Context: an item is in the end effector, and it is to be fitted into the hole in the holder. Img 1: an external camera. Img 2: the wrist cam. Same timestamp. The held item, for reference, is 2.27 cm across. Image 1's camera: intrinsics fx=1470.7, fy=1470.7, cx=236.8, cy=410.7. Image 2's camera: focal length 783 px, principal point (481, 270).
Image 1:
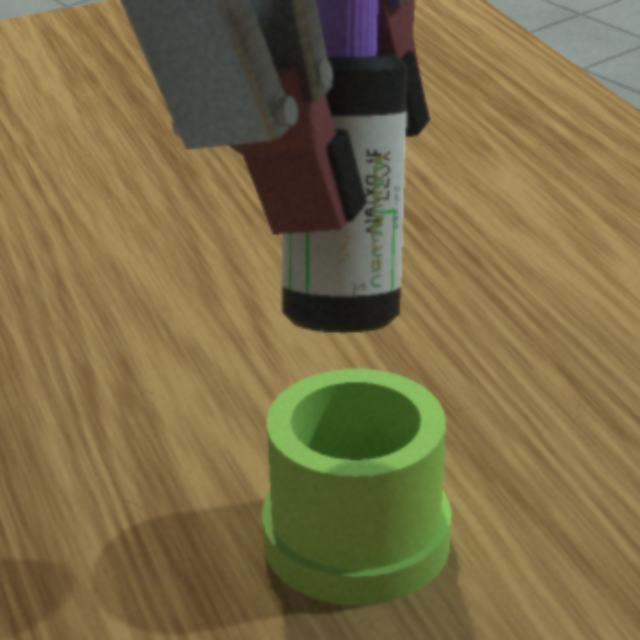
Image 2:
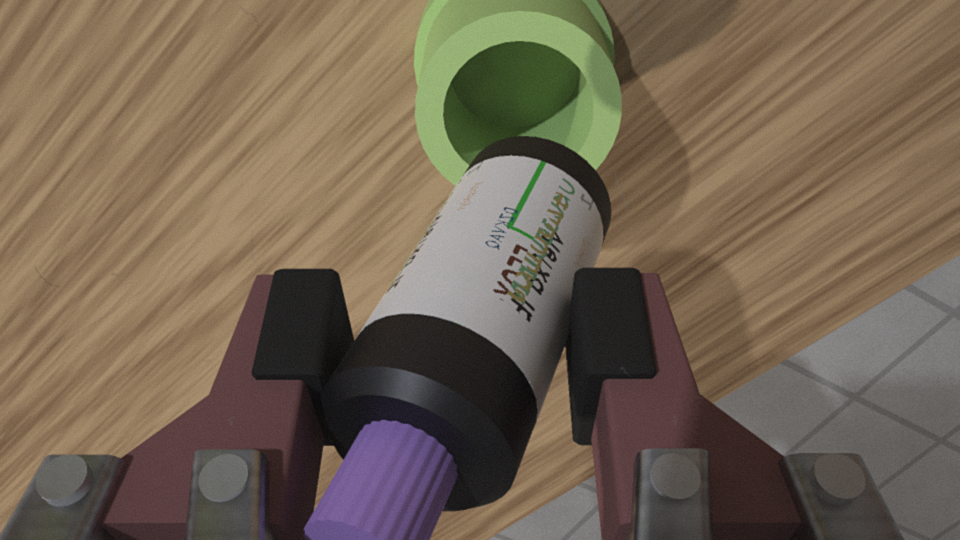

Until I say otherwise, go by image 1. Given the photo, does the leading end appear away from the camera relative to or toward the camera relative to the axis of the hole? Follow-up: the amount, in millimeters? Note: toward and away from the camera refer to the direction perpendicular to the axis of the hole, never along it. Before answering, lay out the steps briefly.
Image 1: leading end at (340, 321), hole at (355, 419)
Image 2: leading end at (539, 195), hole at (518, 115)
Let g be the gap along the axis, d the offset away from image 1's camera, and s the offset to the right in image 1
s ≈ -2.8 mm
In image 1 it looks 18.9 mm out along the axis: 0.8 g + 0.6 d = 18.9
In image 2 it looks 2.2 mm across the axis (right is positive): -0.96 d - 0.27 s = 2.2
Solving: g = 24.8 mm, d = -1.5 mm
Final answer: toward, 1.5 mm

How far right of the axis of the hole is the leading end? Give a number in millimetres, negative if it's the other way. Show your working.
Leading end at (340, 321), hole at (355, 419)
Gap along the axis ≈ 24.8 mm
Pushed straight in, it lands at (341, 424)
Its miss has a component of 14.0 px left
Scale that way ≈ 4.96 px/mm
Offset = 14.0 / 4.96 = 2.8 mm
Final answer: -2.8

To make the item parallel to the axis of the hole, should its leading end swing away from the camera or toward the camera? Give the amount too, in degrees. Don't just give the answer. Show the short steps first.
If it were straight, the item would be seen about 57° from end-on
It's seen about 77° from end-on
Its rear end leans 77 - 57 = 20° away from the camera, so its leading end points toward the camera
Final answer: away, 20 deg

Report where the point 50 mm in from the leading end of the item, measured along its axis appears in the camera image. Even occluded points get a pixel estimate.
(345, 53)

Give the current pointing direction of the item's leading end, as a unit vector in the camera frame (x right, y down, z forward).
[0.00, 0.96, 0.29]

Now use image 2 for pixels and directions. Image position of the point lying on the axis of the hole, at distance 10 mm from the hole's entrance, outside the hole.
(520, 140)

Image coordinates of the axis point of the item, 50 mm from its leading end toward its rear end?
(406, 458)

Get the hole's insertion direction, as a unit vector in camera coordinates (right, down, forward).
[0.00, -0.57, 0.82]

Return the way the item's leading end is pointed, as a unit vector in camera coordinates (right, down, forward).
[0.33, -0.62, 0.71]

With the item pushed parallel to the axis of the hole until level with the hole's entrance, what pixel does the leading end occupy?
(531, 126)
